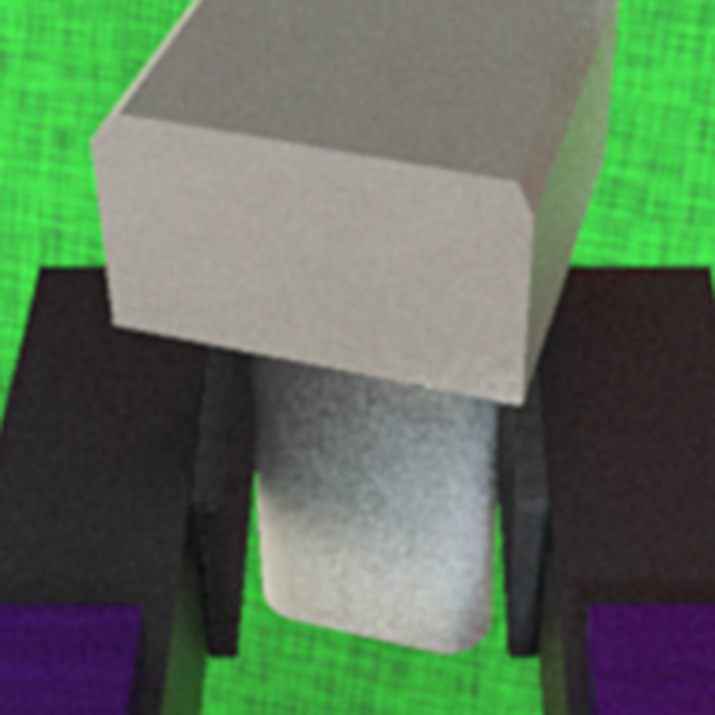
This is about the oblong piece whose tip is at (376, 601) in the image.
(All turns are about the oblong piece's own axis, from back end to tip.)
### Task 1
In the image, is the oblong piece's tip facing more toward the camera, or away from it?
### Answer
away
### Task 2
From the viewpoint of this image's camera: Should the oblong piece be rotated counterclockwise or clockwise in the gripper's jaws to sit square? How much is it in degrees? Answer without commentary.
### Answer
counterclockwise, 16°
